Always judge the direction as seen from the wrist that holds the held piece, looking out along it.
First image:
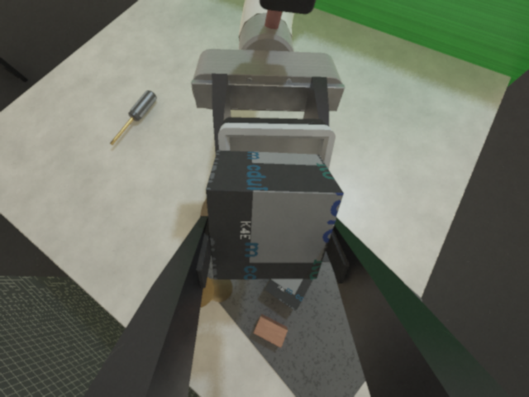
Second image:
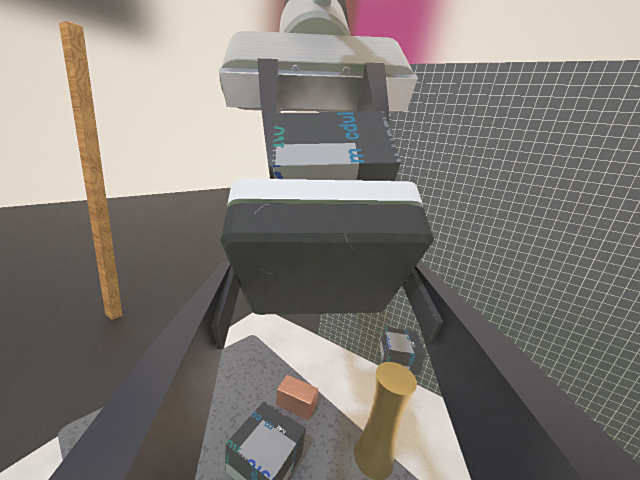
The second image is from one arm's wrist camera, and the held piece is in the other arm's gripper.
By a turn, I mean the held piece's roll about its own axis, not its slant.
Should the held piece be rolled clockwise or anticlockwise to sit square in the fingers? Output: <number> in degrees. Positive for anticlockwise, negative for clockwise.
2
